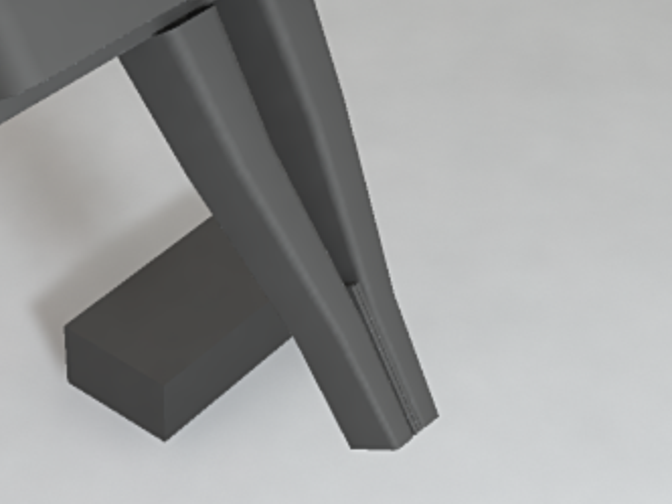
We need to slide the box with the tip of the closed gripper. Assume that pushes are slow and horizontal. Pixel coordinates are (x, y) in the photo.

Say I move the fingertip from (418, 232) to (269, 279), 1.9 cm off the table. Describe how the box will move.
It slides along with almost no turn.
